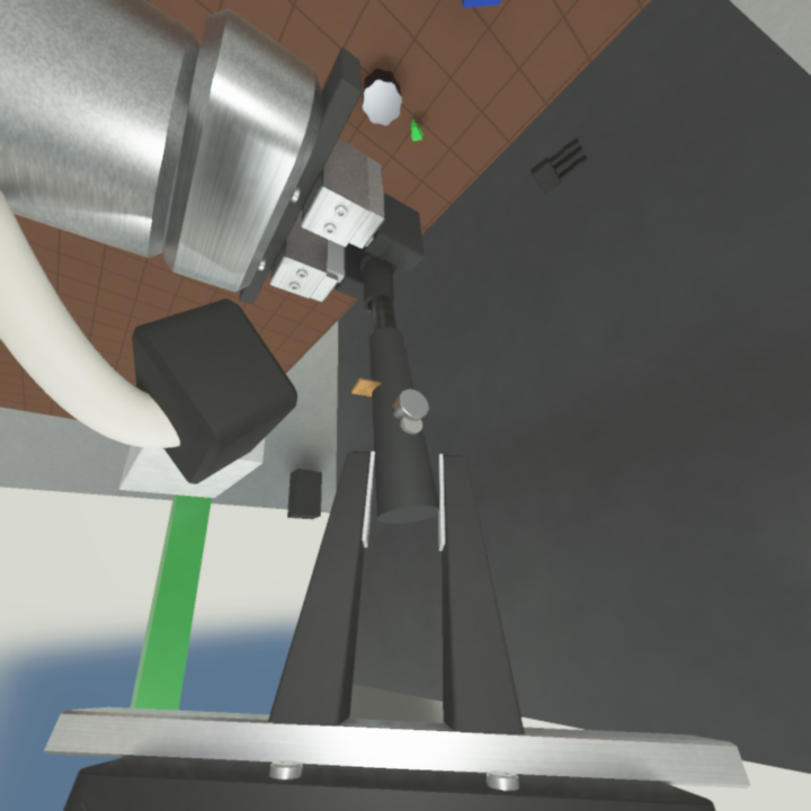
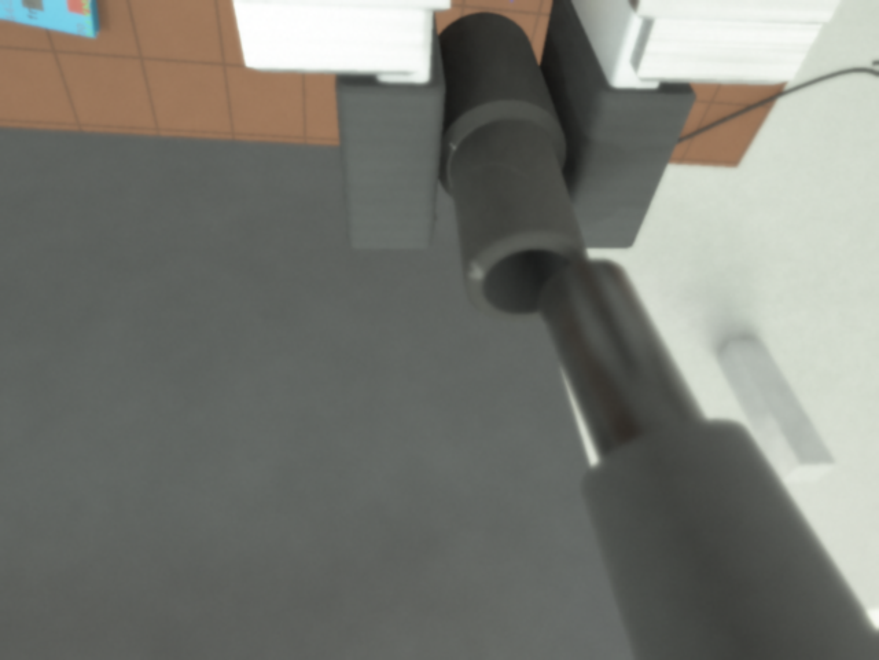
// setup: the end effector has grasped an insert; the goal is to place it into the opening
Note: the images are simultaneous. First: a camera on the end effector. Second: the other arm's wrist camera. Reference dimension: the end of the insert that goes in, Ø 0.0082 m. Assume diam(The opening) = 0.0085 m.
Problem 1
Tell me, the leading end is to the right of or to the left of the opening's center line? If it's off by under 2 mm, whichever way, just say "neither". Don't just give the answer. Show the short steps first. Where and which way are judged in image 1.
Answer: Leading end at (381, 303), opening at (378, 305)
Gap along the axis ≈ 2.2 mm
Pushed straight in, it lands at (381, 298)
Its miss has a component of 3.1 px right
Scale that way ≈ 2.65 px/mm
Offset = 3.1 / 2.65 = 1.2 mm
So: neither
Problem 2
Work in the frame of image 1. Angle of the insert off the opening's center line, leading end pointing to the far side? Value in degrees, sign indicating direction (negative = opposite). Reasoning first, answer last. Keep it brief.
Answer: Leading end at (381, 303)
50 mm back along its center line: (397, 422)
If it were straight, that would be at (384, 429)
The difference has a component of 5.8 px to the near side
At about 1.15 px/mm, that's 5.8 / 1.15 = 5.0 mm
Its back end leans asin(5.0 / 50) = 6° that way, so its leading end points to the far side
So: +6
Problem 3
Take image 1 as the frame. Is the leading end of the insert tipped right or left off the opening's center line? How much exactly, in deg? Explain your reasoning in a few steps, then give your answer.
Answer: Leading end at (381, 303)
50 mm back along its center line: (397, 422)
If it were straight, that would be at (384, 429)
The difference has a component of 13.0 px right
At about 3.21 px/mm, that's 13.0 / 3.21 = 4.0 mm
Its back end leans asin(4.0 / 50) = 5° that way, so its leading end points left
So: left, 5°
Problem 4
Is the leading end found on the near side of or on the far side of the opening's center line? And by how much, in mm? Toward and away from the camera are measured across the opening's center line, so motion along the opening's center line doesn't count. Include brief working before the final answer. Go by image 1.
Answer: Image 1: leading end at (381, 303), opening at (378, 305)
Image 2: leading end at (581, 290), opening at (528, 283)
Let g be the gap along the axis, d the offset away from image 1's camera, and s the offset to the right in image 1
s ≈ 1.2 mm
In image 1 it looks -1.0 mm out along the axis: 0.78 g + 0.63 d = -1.0
In image 2 it looks 4.4 mm across the axis (right is positive): -0.97 d + 0.24 s = 4.4
Solving: g = 2.1 mm, d = -4.2 mm
So: near side, 4.2 mm
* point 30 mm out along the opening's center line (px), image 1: (379, 374)
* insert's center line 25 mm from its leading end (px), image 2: (716, 578)
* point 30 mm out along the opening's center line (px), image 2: (609, 642)
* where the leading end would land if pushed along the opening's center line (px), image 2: (576, 273)
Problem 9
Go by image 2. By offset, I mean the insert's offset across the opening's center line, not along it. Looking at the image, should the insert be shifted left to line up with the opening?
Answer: Yes
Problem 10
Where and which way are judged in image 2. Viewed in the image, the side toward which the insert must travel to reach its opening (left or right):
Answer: Left
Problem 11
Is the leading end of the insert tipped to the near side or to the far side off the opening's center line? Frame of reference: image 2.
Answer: near side
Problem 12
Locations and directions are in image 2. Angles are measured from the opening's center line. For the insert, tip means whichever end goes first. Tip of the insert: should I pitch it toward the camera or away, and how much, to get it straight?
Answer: Away, 3°
